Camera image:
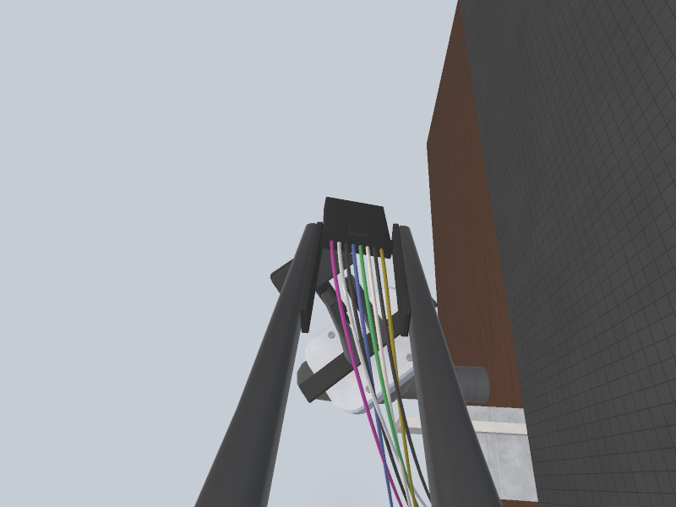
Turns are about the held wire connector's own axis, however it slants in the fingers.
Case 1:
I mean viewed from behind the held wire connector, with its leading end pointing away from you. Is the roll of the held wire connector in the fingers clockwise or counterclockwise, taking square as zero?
clockwise
